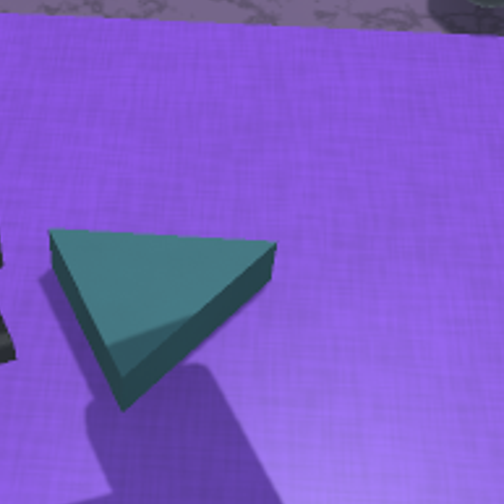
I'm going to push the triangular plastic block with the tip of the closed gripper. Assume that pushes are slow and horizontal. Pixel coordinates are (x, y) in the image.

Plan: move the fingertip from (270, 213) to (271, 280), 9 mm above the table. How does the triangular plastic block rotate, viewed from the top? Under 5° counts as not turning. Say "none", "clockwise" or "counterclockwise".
clockwise
